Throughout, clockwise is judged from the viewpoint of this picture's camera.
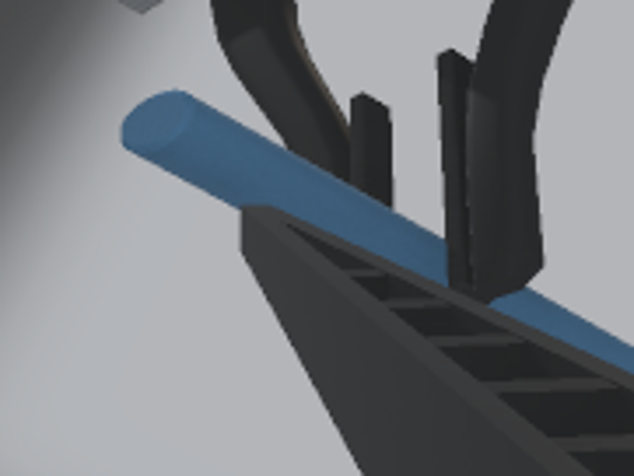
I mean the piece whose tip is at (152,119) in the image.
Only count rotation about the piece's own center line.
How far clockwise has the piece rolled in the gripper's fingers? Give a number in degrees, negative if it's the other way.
12.8
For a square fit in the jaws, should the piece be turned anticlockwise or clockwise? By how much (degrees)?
Anticlockwise, 12.8°
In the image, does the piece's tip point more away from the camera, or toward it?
Toward
